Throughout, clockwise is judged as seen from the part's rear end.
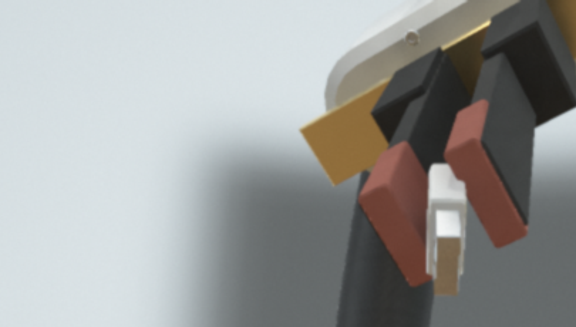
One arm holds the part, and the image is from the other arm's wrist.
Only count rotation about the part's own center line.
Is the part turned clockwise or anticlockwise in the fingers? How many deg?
anticlockwise, 32 degrees
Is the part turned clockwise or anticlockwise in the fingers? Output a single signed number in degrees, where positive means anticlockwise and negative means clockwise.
32
